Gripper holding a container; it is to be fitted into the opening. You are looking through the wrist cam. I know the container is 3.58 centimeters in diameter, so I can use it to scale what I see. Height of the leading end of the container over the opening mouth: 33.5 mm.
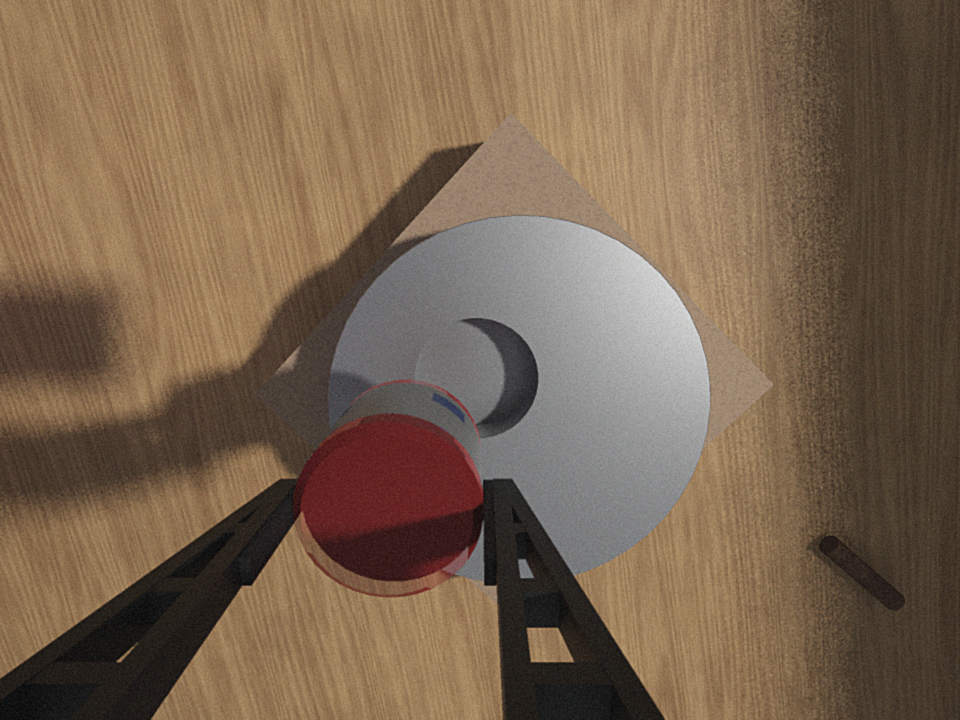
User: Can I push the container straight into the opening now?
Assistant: Not yet. Shift the container 14 mm right and 13 mm towards the camera. Then slide it straight in.
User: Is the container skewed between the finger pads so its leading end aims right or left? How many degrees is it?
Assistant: left, 1 deg
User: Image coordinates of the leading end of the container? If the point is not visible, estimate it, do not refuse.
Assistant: (408, 447)
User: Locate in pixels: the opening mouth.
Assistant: (476, 379)
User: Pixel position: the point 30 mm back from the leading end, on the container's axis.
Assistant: (391, 502)
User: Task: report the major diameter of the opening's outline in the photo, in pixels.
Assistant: 124 px
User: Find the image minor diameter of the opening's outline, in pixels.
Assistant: 120 px
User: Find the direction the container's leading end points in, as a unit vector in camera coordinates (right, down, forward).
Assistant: [-0.02, -0.20, 0.98]
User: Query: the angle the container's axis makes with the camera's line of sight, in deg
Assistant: 22 deg
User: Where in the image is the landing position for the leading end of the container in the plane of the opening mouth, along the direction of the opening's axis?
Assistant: (422, 409)
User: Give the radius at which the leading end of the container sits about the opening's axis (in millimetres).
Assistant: 19 mm
